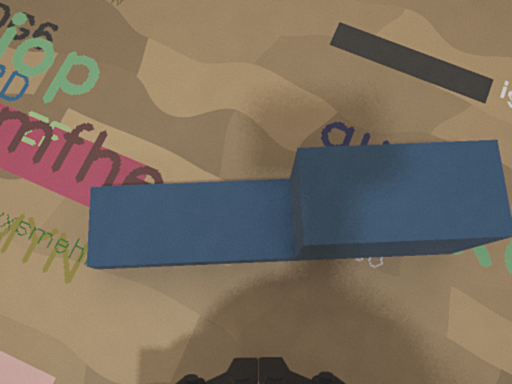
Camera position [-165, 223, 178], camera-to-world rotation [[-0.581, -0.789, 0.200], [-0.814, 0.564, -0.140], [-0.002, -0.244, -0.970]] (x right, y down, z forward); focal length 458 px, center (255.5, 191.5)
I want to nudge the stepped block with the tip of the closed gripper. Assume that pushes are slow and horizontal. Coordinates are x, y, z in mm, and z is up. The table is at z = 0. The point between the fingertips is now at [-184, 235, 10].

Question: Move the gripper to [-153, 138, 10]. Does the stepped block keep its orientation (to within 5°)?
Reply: No.

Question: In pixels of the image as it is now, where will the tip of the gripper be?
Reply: [417, 149]

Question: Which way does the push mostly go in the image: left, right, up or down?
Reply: up

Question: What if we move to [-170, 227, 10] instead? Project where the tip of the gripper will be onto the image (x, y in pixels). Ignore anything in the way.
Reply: [254, 326]

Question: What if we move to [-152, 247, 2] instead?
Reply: [182, 317]
